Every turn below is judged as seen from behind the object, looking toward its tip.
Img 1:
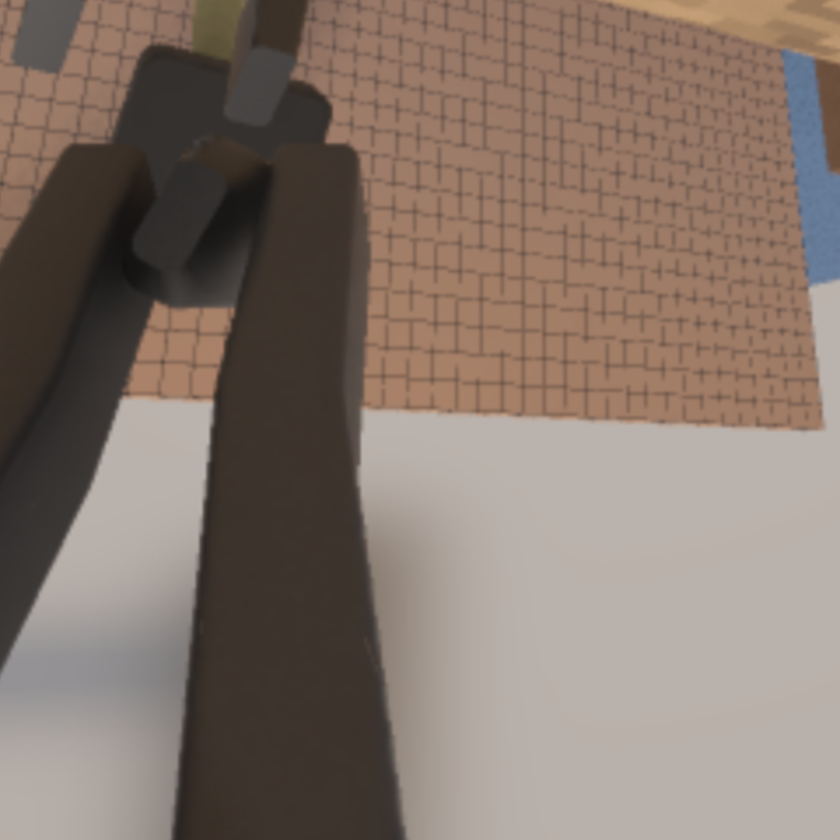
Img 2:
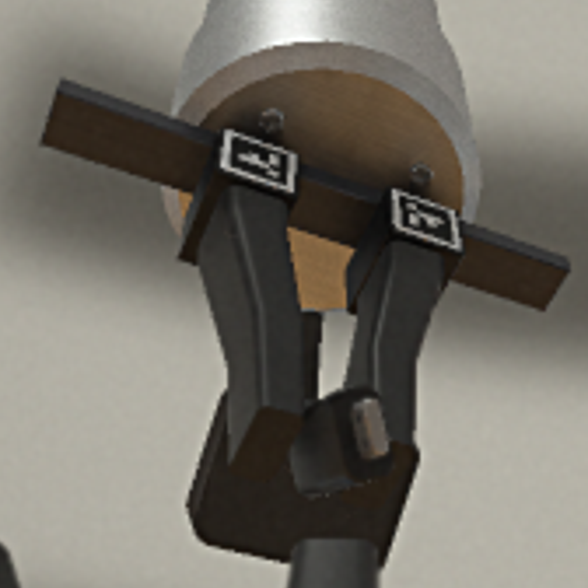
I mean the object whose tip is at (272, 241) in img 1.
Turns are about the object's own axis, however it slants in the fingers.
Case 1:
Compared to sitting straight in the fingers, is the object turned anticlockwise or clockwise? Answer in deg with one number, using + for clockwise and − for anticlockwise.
27
